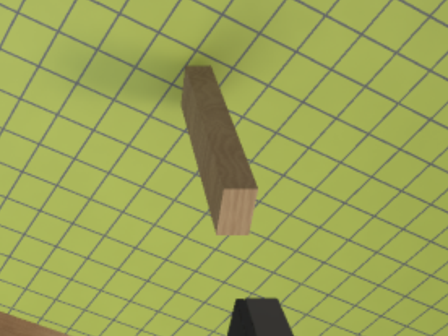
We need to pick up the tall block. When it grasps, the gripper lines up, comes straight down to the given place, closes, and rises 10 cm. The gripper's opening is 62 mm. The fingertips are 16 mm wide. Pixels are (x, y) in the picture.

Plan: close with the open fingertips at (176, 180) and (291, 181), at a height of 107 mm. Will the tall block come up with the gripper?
Yes.
